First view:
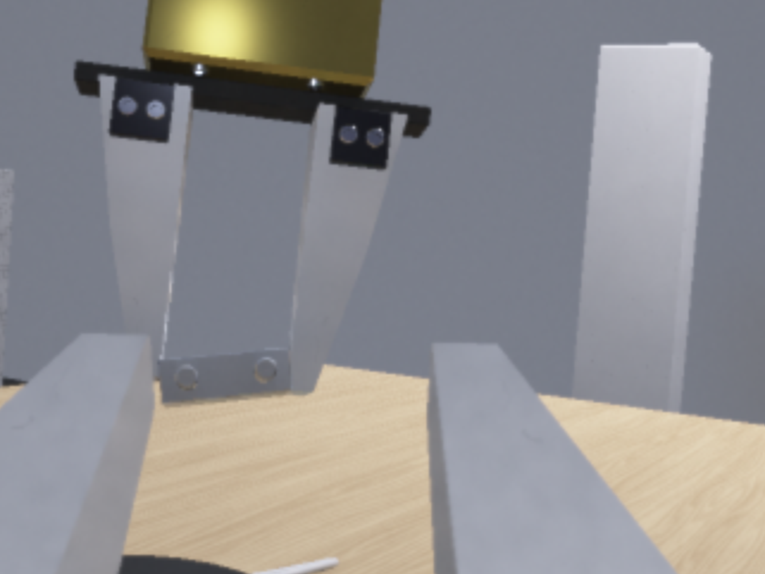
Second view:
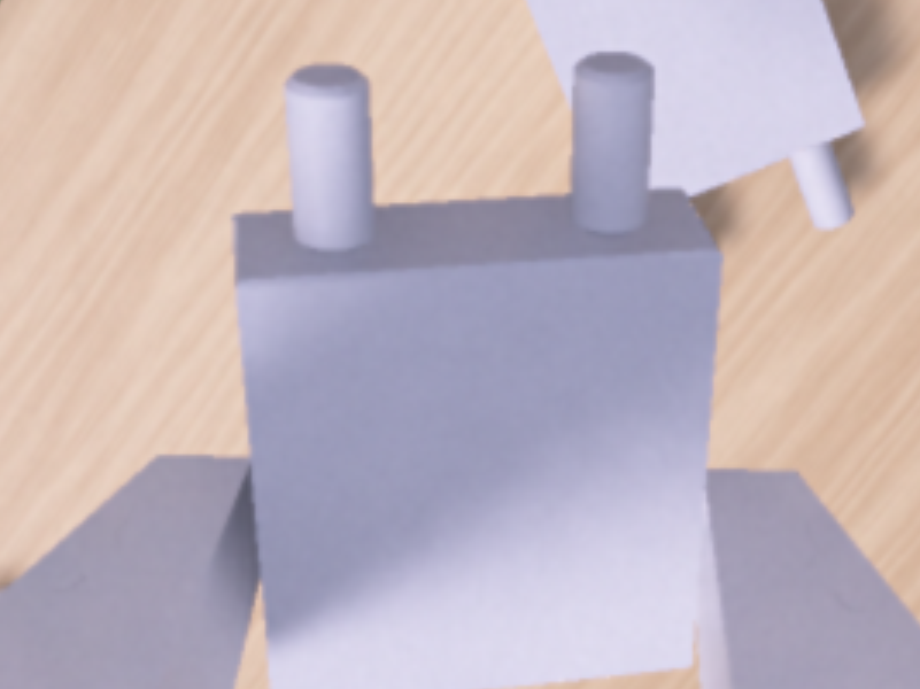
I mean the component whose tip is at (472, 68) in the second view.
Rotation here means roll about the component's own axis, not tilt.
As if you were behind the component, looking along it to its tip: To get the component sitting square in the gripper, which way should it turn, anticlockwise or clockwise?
Anticlockwise
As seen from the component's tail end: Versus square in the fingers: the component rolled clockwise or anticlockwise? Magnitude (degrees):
Clockwise, 12°
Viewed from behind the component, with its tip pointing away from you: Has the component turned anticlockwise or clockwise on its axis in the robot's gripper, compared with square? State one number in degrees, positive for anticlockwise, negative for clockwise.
-12
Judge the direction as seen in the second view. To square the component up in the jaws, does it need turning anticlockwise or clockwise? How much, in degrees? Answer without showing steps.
Clockwise, 12°
